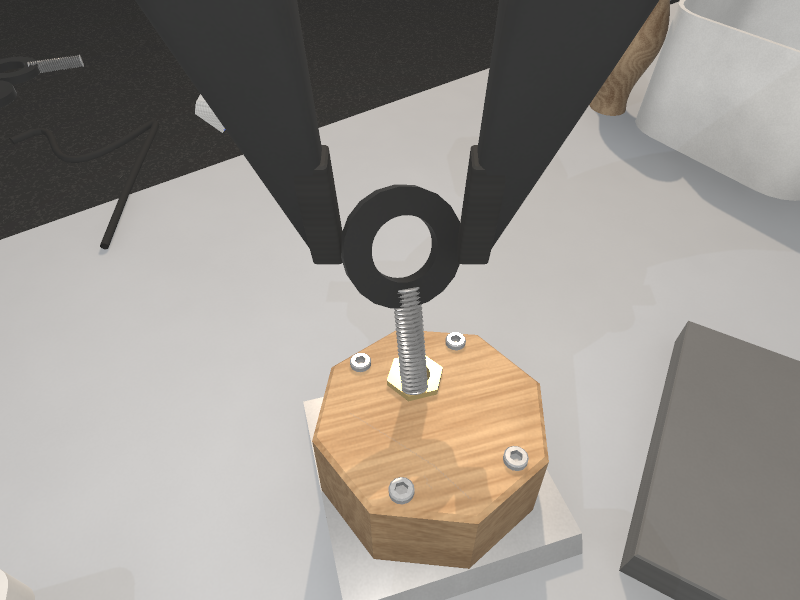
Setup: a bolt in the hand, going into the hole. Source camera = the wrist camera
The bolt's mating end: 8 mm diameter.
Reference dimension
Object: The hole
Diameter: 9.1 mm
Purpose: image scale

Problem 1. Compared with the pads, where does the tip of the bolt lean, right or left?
right

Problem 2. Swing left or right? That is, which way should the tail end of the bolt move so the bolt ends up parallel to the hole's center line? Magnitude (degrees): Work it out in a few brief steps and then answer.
Tip at (414, 388)
50 mm back along its center line: (400, 219)
If it were straight, that would be at (418, 250)
The difference has a component of 20.0 px left
At about 4.09 px/mm, that's 20.0 / 4.09 = 4.9 mm
Its tail end leans asin(4.9 / 50) = 6° that way, so its tip points right
=> 6° right

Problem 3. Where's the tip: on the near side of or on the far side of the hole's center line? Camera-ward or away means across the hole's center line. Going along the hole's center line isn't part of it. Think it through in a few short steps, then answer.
Tip at (414, 388), hole at (415, 373)
Gap along the axis ≈ 1.5 mm
Pushed straight in, it lands at (414, 391)
Its miss has a component of 18.1 px to the near side
Scale that way ≈ 2.64 px/mm
Offset = 18.1 / 2.64 = 6.9 mm
=> near side

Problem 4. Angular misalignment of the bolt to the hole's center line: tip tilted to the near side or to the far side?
near side

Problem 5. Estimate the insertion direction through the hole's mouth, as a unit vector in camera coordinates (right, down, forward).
[0.00, 0.75, 0.66]

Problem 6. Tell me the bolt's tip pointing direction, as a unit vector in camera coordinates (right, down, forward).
[0.08, 0.94, 0.34]

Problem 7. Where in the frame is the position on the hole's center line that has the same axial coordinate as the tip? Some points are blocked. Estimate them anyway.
(415, 370)

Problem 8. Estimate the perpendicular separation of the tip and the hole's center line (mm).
6.8
